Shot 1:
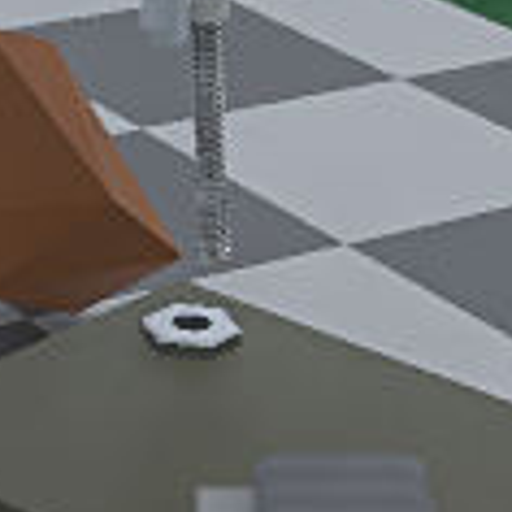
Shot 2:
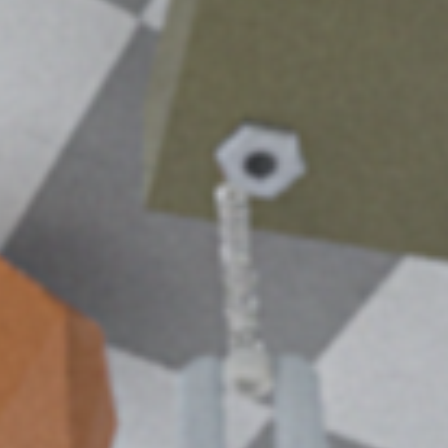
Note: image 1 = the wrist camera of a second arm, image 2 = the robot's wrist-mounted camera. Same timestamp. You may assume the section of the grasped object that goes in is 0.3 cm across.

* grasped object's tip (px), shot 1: (213, 258)
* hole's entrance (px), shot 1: (191, 322)
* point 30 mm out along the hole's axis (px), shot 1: (208, 22)
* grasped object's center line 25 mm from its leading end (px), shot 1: (205, 6)
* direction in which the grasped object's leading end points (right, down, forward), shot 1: [0.05, 0.86, 0.50]
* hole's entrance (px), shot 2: (260, 165)
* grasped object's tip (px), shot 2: (230, 193)
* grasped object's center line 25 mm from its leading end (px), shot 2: (248, 372)
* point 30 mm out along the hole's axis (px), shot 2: (279, 354)
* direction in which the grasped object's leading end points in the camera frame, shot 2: [-0.12, -0.76, 0.64]
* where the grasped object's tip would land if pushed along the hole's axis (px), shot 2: (228, 162)
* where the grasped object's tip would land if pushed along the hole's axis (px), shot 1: (210, 310)
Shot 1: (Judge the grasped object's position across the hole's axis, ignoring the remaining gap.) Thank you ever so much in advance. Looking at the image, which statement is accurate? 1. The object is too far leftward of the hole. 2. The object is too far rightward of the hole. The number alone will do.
2
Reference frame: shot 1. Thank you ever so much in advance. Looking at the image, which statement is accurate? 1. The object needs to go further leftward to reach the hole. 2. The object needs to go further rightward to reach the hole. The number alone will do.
1
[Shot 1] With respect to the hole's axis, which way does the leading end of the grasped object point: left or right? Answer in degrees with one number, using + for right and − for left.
5
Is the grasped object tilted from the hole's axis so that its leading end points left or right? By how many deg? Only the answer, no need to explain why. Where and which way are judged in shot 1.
right, 5°
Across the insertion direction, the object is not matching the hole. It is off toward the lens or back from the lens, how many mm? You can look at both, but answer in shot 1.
Back from the lens, 3.0 mm.
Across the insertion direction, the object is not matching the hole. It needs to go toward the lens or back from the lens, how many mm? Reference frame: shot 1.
Toward the lens, 3.0 mm.
